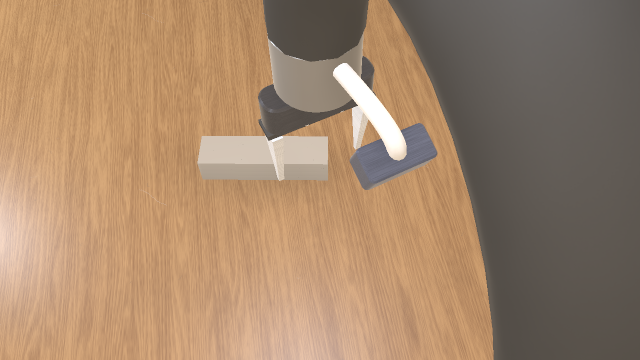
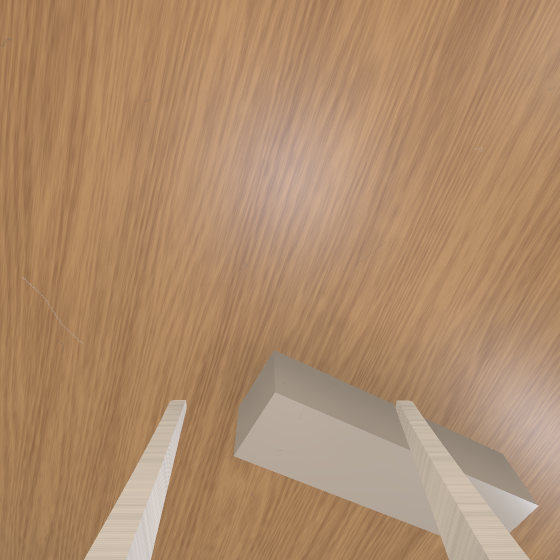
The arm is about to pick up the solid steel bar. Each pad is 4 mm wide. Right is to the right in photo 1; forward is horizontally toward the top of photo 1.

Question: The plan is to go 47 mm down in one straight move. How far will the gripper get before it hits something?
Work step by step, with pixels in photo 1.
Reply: Path of the gripper's tip: (319, 162) to (320, 188)
Height above the table: 29 mm to -18 mm
After 30 mm, a finger hits the table at (282, 196).
Answer: About 30 mm
